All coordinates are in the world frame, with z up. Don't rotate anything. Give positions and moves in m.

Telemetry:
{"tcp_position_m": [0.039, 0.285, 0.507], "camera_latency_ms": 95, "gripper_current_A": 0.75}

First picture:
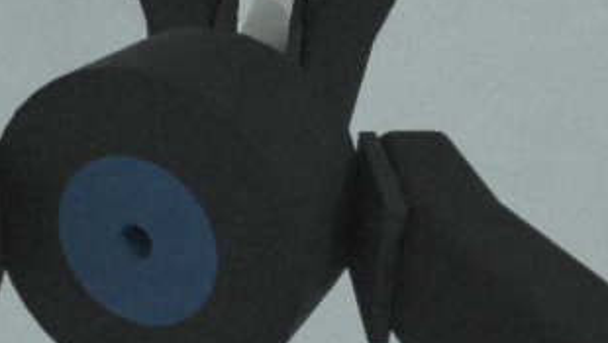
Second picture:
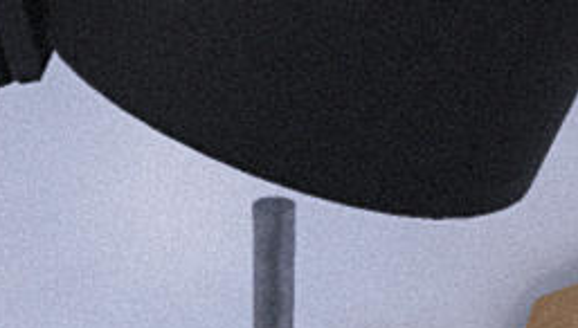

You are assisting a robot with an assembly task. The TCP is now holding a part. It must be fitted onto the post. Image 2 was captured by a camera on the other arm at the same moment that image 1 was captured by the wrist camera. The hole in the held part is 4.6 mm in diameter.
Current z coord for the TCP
0.507 m
